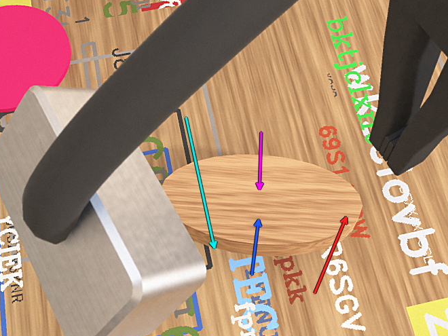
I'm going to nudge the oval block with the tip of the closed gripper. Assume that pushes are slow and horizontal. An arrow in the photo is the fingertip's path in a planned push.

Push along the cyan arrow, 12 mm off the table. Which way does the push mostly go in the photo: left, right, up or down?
down

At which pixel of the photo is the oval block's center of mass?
(260, 205)

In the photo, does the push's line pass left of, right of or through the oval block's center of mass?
Left of it

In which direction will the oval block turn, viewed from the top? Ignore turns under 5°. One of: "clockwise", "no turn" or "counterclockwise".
counterclockwise
